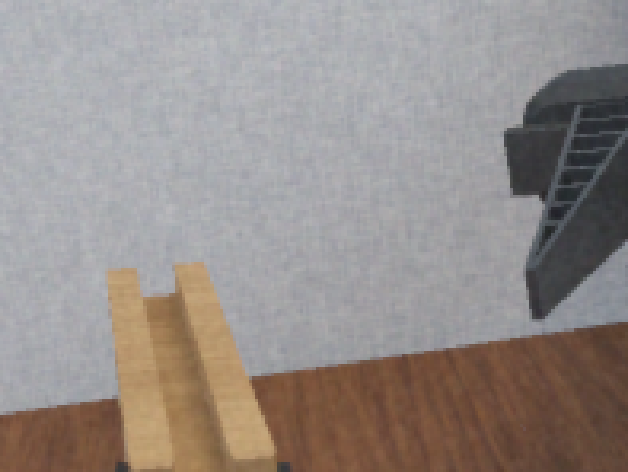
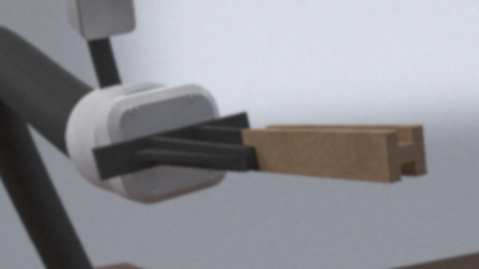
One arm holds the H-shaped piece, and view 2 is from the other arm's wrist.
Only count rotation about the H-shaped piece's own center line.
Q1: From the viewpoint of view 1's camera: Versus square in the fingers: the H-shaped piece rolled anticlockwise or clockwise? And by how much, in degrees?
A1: Anticlockwise, 4°
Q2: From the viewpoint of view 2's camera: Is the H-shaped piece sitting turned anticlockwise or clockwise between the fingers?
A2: Clockwise
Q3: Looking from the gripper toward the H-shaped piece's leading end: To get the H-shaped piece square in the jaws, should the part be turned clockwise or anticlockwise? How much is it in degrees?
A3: Clockwise, 4°
